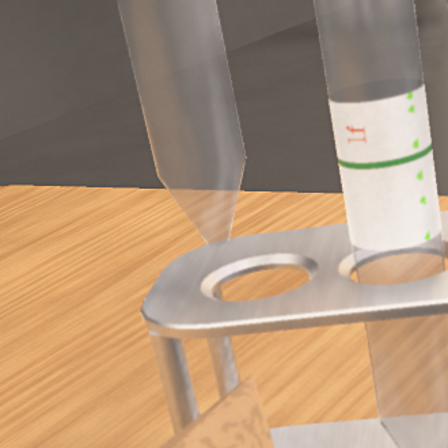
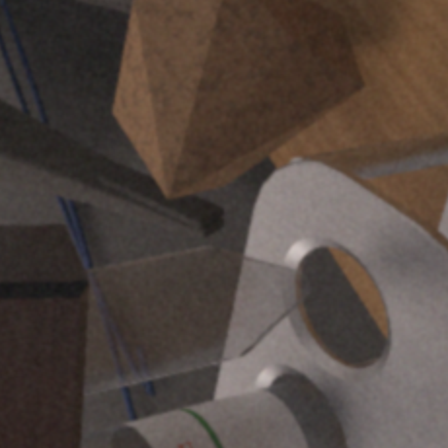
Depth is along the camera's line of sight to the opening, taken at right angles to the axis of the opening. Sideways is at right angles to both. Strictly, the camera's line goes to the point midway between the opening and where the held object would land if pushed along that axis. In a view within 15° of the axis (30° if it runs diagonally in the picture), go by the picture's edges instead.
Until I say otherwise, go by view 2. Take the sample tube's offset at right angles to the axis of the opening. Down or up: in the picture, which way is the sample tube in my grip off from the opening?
up
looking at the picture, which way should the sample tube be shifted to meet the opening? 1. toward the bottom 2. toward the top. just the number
1
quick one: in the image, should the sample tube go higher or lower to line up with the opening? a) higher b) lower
b
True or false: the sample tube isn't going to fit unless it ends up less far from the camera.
False
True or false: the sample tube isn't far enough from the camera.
True
